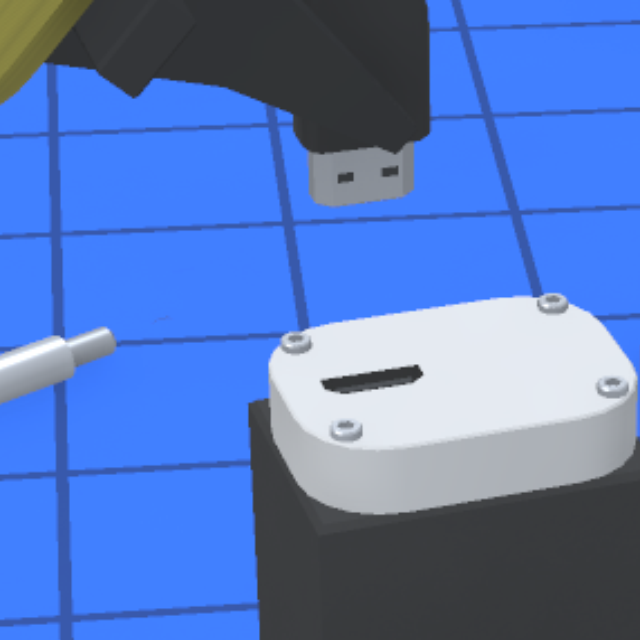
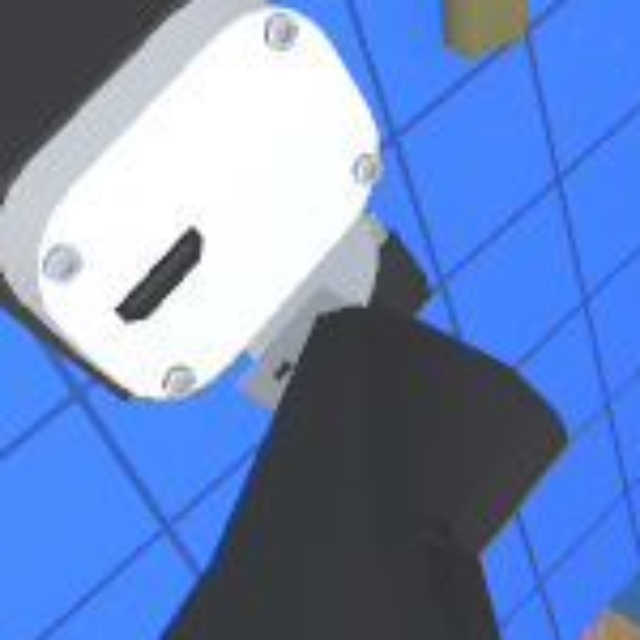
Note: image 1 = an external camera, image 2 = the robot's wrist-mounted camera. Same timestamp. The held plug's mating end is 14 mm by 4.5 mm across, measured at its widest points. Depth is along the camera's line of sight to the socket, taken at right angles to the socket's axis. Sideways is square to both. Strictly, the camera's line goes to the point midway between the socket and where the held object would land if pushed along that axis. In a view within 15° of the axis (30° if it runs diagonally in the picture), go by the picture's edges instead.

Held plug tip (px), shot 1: (363, 196)
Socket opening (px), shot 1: (373, 380)
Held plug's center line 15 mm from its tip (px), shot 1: (361, 94)
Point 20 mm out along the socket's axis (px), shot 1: (370, 252)
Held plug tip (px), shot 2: (286, 344)
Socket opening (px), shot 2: (163, 278)
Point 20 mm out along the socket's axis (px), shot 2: (260, 337)
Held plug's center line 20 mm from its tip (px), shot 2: (413, 421)
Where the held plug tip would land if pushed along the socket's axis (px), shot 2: (151, 262)
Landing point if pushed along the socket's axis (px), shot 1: (368, 369)
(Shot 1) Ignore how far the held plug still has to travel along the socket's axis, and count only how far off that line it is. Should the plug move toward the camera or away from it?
toward
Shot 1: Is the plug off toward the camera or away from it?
away
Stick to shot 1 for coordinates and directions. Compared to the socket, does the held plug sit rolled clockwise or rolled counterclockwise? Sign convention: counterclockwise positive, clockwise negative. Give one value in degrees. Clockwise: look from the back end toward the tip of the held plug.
0
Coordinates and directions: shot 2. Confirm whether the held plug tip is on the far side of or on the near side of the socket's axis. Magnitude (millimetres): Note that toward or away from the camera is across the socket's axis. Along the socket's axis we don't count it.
3.0 mm to the near side
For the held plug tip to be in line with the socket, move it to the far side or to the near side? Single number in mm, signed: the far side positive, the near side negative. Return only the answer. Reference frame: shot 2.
3.0
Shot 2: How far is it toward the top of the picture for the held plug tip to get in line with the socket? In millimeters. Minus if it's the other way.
-0.9
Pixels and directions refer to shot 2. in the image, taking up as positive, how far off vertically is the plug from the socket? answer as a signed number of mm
+0.9 mm
